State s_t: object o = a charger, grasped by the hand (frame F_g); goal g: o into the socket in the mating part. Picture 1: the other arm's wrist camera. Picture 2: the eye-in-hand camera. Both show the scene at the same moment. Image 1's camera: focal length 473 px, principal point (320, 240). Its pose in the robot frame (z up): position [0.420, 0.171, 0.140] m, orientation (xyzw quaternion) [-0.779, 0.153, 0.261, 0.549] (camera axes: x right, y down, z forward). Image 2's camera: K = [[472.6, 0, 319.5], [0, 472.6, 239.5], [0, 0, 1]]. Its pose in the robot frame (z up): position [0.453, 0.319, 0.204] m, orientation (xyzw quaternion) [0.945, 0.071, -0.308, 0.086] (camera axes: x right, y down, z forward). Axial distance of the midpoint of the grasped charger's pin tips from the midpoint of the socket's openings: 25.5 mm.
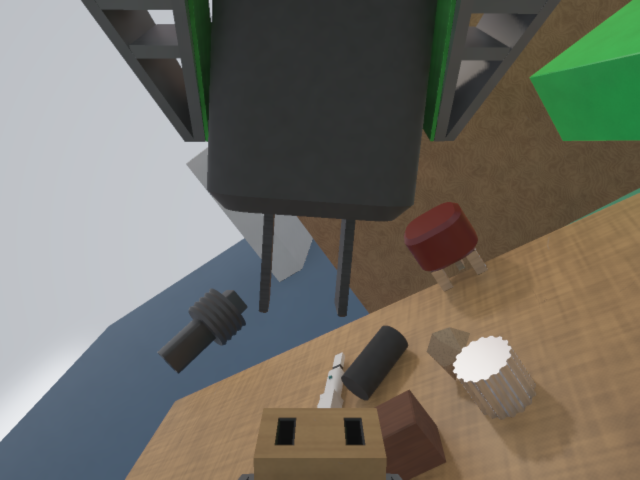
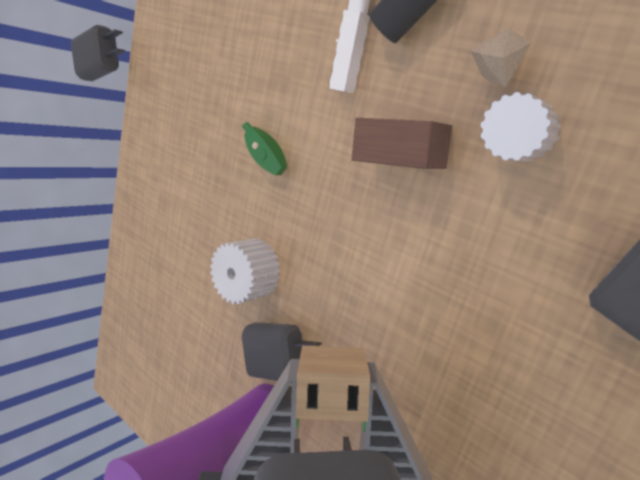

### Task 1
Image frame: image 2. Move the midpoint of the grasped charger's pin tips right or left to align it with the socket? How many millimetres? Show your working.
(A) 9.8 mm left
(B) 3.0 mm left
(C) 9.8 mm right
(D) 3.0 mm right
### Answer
Tip at (321, 448), socket at (332, 397)
Gap along the axis ≈ 25.5 mm
Pushed straight in, it lands at (323, 406)
Its miss has a component of 9.6 px left
Scale that way ≈ 3.18 px/mm
Offset = 9.6 / 3.18 = 3.0 mm
So: D

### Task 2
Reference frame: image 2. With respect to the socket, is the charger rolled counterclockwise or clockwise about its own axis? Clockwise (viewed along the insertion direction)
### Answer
Counterclockwise

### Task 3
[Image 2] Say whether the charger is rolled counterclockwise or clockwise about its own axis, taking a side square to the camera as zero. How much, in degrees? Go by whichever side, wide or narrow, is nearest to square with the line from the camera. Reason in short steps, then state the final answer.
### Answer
Across its tip, its midline runs from (294, 449) to (348, 447)
Square to the camera, that would run from (294, 452) to (348, 444)
So it's rolled about 6° clockwise
So: Clockwise, 6°

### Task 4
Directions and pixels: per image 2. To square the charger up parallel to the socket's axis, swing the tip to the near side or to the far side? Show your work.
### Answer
If it were straight, the charger would be seen about 28° from end-on
It's seen about 27° from end-on
Its tail end leans 28 - 27 = 1° to the near side, so its tip points to the far side
So: Near side

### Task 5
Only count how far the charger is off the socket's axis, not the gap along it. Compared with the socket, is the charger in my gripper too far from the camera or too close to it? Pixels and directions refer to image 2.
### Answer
It's too far from the camera.

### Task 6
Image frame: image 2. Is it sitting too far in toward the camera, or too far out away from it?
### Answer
Too far out away from it

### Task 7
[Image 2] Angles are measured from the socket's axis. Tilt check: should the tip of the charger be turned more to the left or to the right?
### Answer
right

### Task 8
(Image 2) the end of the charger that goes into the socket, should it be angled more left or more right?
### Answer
right
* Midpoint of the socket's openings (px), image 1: (319, 430)
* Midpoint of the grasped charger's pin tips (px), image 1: (302, 308)
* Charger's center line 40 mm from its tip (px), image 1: (320, 57)
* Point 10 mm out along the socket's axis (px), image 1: (319, 382)
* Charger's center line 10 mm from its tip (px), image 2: (324, 469)
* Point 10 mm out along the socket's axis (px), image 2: (332, 411)
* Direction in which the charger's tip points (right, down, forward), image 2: [-0.06, -0.05, 1.00]
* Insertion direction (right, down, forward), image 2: [0.02, -0.08, 1.00]
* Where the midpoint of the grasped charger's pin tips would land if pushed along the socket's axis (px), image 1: (303, 441)
